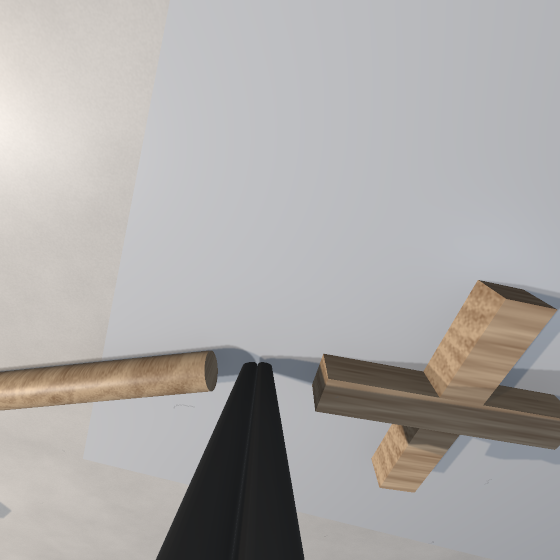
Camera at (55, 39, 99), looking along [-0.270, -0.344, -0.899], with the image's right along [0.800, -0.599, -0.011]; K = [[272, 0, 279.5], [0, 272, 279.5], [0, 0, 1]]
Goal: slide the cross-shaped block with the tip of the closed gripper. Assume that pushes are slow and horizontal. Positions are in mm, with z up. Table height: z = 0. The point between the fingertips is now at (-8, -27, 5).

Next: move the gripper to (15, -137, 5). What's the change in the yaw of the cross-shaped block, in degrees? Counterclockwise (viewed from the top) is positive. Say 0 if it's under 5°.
45
